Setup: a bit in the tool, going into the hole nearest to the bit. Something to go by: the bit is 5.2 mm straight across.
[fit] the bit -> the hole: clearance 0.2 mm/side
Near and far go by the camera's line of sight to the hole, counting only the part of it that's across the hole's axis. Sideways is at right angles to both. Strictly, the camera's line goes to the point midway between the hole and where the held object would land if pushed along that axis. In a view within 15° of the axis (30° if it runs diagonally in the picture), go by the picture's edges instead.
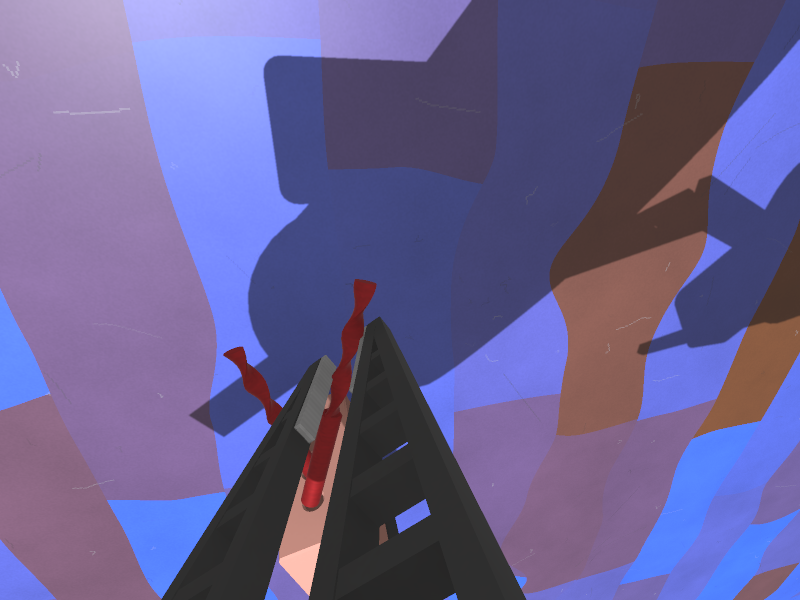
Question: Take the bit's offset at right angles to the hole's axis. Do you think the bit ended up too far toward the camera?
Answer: Yes
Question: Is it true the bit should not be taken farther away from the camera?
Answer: No
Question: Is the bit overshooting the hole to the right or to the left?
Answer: left
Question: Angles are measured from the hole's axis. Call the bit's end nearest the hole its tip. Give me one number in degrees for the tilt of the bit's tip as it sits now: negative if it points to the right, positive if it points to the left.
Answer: +34°
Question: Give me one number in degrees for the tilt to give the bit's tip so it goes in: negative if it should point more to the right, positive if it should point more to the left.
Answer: -34°
